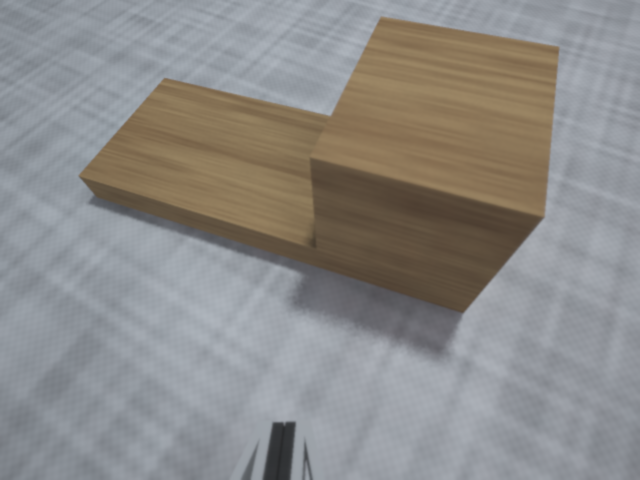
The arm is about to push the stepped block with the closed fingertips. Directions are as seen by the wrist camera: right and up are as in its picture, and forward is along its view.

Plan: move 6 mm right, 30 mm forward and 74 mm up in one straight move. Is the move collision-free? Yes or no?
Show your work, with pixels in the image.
Path of the gripper's tip: (285, 430) to (313, 127)
Height above the table: 16 mm to 28 mm
After 46 mm, a finger hits the stepped block at (324, 225).
Answer: No
